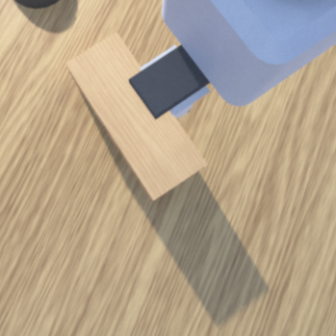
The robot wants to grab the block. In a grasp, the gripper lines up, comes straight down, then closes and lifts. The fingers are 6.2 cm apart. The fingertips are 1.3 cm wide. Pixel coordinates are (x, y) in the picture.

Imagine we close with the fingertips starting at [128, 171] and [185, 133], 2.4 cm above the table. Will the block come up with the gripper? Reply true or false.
true
